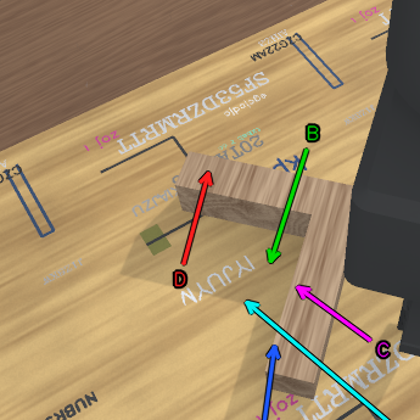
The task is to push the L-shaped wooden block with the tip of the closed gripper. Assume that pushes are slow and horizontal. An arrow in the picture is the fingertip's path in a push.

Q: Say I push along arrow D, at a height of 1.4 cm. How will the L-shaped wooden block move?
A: It slides, and turns clockwise by about 20° (seen from above).
